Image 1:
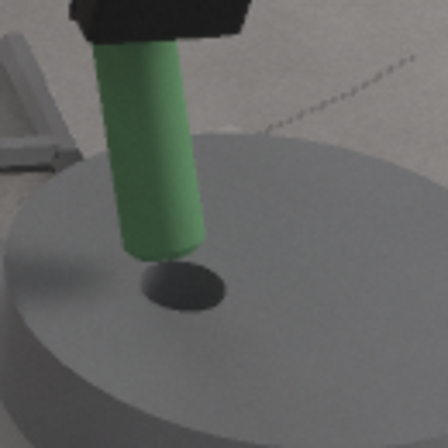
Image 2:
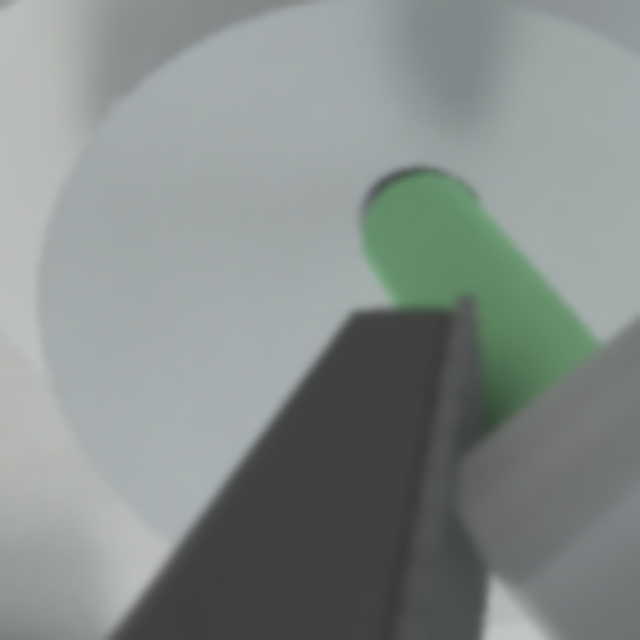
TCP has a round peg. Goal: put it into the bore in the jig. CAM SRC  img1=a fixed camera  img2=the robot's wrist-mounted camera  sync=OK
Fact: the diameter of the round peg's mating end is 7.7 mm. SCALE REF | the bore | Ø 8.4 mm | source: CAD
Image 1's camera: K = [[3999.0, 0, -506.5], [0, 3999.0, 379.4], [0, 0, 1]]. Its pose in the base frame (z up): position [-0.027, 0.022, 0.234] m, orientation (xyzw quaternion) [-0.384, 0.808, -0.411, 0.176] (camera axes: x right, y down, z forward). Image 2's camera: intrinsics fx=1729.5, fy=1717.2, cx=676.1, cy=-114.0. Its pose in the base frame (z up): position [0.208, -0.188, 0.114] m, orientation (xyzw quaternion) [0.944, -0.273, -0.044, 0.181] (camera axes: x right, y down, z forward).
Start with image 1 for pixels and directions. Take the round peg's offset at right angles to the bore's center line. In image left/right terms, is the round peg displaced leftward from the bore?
Yes
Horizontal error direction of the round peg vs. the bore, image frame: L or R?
L
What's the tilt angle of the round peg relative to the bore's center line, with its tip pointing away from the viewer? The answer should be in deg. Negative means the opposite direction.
-18
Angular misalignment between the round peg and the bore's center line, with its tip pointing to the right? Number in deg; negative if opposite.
+17
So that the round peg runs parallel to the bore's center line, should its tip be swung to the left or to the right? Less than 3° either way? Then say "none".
Left
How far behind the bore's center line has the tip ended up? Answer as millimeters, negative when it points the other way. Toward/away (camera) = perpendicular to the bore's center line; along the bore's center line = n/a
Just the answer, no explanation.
-0.5
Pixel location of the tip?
(165, 252)
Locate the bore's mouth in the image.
(182, 286)
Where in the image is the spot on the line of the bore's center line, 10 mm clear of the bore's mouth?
(196, 198)
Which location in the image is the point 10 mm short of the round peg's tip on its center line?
(150, 150)
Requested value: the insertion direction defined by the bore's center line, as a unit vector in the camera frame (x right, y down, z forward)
[-0.03, 0.80, 0.60]
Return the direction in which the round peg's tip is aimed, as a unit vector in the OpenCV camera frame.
[0.19, 0.95, 0.26]
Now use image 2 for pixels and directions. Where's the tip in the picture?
(417, 226)
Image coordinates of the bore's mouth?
(421, 221)
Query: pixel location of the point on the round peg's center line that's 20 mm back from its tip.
(517, 359)
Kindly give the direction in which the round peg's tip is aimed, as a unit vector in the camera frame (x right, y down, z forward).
[-0.40, -0.17, 0.90]
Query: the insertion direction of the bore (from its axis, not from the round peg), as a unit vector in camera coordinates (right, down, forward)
[-0.02, -0.36, 0.93]
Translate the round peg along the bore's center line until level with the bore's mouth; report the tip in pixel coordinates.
(424, 194)
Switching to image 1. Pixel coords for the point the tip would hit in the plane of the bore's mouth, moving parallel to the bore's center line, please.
(160, 285)
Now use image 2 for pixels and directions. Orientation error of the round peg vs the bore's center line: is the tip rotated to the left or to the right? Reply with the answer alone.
Left
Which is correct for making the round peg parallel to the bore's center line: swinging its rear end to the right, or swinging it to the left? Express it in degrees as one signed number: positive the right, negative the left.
-20
